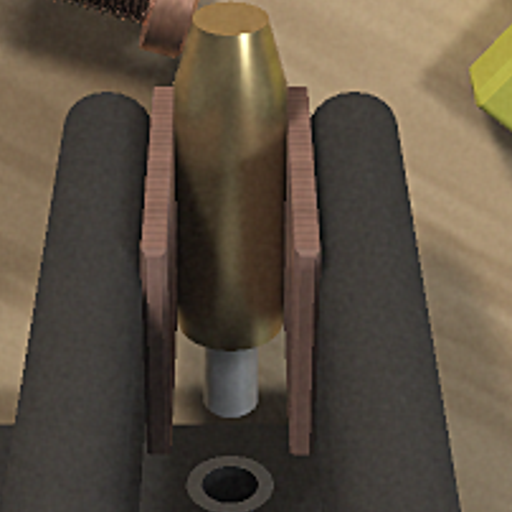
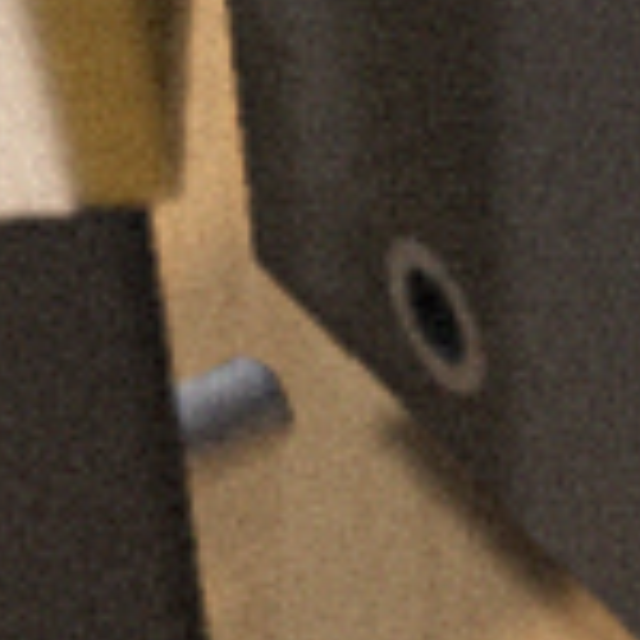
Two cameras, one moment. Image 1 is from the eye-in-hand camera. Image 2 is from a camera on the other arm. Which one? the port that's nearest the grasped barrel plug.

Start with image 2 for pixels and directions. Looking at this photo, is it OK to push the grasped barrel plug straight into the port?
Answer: Yes. It's lined up and straight, so slide it straight in.
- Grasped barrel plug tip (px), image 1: [230, 406]
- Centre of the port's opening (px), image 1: [230, 484]
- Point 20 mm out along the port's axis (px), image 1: [229, 331]
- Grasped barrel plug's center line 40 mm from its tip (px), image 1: [230, 59]
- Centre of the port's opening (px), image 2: [435, 317]
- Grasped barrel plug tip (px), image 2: [274, 395]
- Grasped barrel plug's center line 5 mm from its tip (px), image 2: [194, 434]
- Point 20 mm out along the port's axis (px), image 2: [120, 470]
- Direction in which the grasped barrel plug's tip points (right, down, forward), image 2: [0.83, -0.42, 0.37]
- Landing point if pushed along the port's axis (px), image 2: [434, 317]
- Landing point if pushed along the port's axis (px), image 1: [231, 484]
